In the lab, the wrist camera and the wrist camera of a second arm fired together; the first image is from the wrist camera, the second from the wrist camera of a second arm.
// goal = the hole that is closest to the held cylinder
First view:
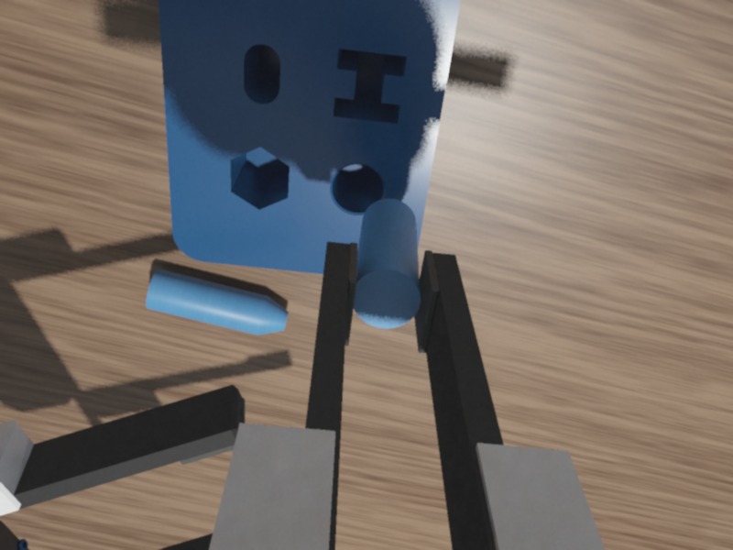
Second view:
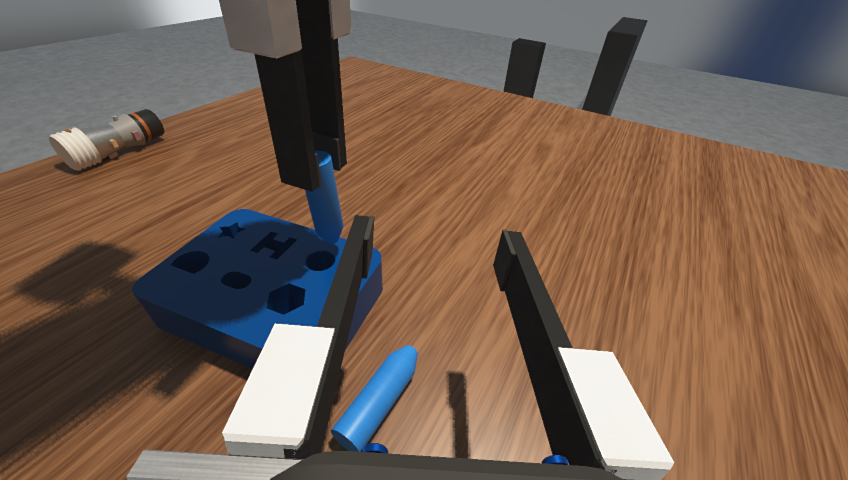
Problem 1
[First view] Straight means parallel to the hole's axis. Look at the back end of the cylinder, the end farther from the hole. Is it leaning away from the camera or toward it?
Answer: Toward it
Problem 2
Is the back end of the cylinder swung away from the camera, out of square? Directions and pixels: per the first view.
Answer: No
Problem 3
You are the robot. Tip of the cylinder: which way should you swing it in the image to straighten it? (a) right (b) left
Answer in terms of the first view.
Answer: b
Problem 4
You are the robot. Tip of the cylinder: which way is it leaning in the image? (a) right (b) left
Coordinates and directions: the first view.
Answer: a
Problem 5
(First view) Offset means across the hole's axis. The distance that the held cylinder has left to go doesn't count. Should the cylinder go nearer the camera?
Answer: Yes
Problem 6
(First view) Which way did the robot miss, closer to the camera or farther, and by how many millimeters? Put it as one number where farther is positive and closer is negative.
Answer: +4 mm
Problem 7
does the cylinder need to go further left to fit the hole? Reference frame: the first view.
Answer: yes
